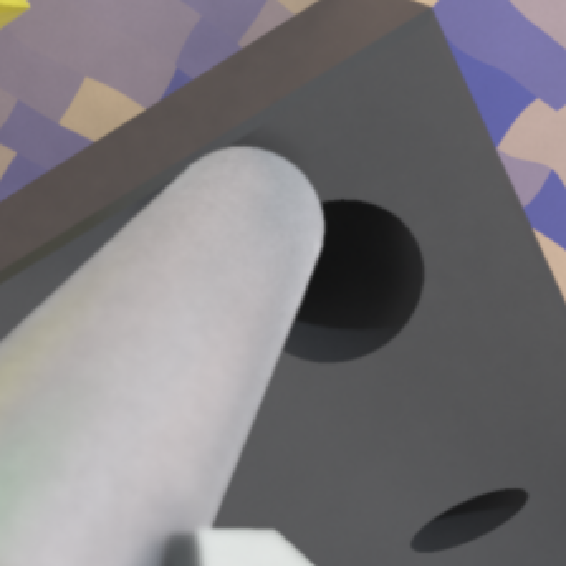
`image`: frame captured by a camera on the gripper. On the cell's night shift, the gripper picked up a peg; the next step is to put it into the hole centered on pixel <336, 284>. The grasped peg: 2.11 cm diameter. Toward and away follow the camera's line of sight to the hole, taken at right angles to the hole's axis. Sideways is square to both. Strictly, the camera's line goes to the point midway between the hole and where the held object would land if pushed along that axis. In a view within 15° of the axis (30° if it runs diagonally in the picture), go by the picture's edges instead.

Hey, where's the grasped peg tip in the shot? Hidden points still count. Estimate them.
[242, 227]
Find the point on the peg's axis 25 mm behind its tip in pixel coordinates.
[201, 287]
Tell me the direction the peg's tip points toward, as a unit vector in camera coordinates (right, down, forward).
[0.29, -0.40, 0.87]
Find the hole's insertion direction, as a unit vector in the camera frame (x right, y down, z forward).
[0.00, -0.45, 0.89]
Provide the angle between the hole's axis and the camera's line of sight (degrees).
24°
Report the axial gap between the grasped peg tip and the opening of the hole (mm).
6 mm
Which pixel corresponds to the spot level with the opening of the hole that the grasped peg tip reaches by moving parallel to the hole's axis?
[237, 215]
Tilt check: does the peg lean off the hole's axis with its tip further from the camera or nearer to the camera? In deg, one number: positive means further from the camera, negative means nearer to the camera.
9
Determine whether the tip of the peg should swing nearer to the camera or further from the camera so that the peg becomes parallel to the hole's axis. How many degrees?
nearer, 9°
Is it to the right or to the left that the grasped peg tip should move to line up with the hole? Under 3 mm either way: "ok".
right
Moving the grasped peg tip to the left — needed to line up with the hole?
no
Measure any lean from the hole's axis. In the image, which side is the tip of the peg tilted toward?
Right
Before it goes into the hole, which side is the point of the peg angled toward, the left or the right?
It's angled toward the right.
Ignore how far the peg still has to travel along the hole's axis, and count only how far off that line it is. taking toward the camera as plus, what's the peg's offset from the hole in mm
+16 mm
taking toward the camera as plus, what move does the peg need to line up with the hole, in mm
-16 mm
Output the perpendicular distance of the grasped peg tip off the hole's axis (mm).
18 mm
